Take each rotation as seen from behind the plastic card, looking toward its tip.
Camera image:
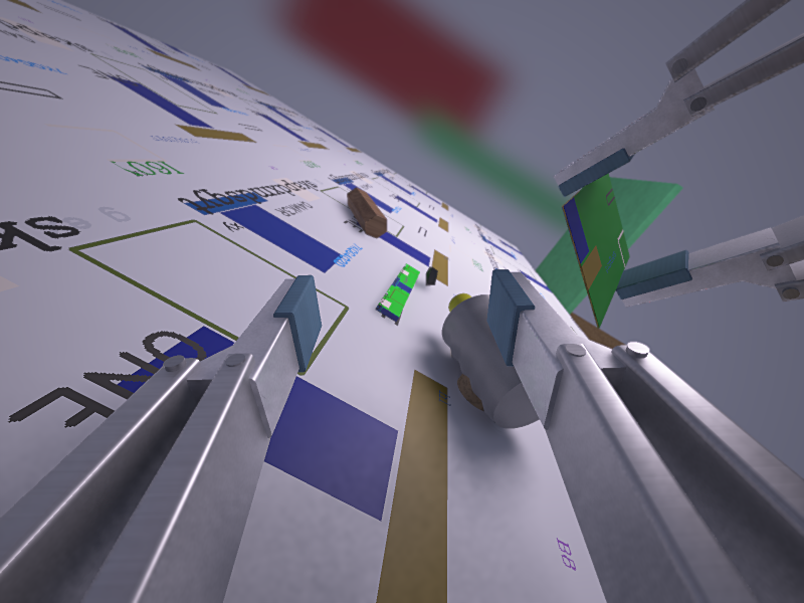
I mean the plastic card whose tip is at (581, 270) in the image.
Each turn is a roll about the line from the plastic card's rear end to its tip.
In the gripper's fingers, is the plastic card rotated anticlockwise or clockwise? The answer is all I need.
Anticlockwise

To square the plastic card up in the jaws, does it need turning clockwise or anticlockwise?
Clockwise
